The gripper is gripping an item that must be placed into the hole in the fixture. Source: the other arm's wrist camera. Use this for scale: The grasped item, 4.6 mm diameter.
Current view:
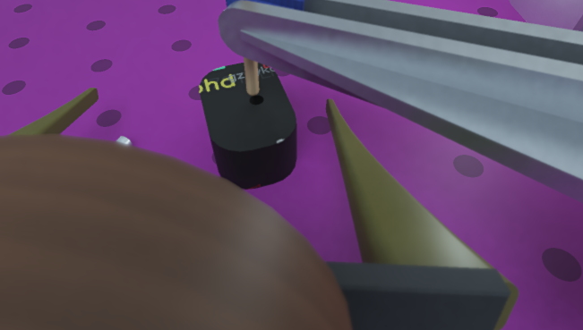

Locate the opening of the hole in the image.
(256, 99)

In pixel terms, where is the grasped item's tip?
(253, 94)

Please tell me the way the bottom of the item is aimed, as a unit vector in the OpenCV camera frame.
[0.02, 0.68, 0.73]

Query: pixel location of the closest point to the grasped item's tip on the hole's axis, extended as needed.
(255, 95)
